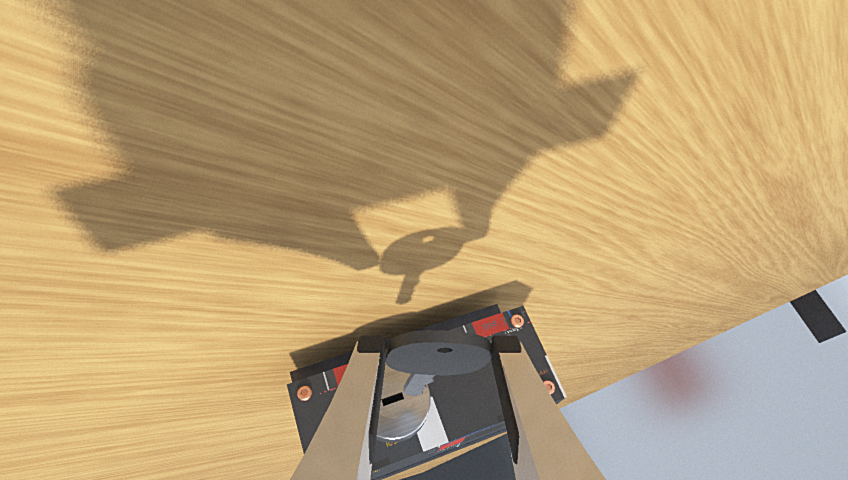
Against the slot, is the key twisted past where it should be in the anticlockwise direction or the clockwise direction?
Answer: clockwise
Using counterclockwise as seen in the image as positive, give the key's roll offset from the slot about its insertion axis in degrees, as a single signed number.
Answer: -20
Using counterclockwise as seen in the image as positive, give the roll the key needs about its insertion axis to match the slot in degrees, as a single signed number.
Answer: 20
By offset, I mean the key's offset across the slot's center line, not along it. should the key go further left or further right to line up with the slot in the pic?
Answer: further left
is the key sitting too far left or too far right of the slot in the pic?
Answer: too far right
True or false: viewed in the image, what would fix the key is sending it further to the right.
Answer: False
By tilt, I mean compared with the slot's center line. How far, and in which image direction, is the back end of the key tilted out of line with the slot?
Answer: 7° to the right
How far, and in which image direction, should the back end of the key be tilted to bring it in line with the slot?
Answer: 7° to the left
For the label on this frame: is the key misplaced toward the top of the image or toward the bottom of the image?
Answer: Bottom
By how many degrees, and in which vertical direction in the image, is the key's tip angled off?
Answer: 2° down
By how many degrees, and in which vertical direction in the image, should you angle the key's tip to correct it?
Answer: 2° up
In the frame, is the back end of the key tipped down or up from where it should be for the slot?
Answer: up
